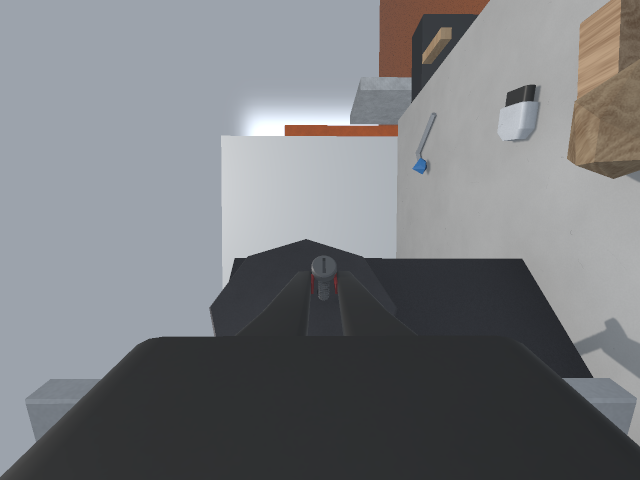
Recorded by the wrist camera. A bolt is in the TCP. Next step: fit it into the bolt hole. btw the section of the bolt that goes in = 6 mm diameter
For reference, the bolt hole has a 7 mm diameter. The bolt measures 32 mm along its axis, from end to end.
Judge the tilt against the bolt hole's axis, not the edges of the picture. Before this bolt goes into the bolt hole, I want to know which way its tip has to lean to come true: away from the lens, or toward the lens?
Toward the lens

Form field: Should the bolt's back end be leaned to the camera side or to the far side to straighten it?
The back end should be leaned 7° to the far side.

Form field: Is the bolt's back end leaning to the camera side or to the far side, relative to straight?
The back end leans 7° to the camera side.

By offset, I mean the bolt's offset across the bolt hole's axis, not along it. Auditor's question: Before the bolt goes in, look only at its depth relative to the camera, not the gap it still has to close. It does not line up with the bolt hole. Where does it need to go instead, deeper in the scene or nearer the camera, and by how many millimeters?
Deeper in the scene, 3 mm
